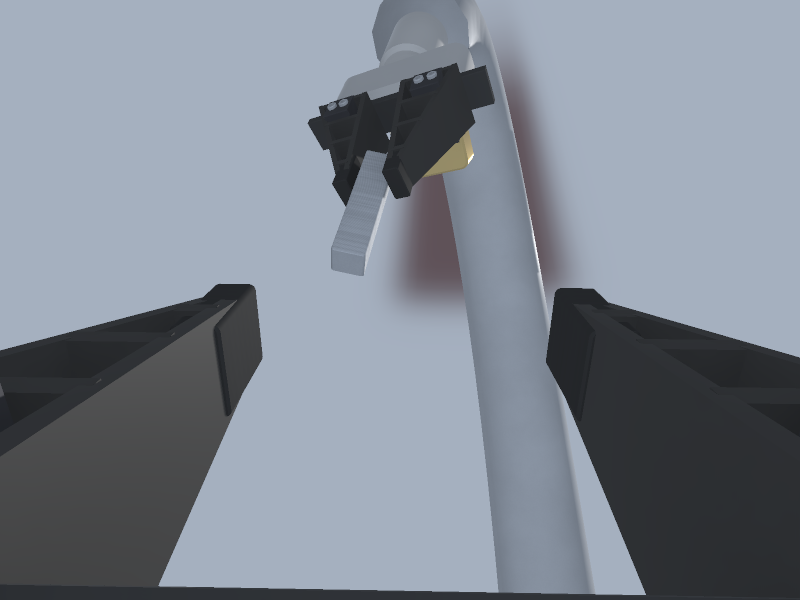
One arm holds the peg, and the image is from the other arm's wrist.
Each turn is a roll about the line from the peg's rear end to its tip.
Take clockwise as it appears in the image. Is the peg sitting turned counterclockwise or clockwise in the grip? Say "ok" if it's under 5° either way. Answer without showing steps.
Clockwise
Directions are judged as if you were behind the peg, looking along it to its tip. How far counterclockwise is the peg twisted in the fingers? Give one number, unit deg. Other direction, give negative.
+29
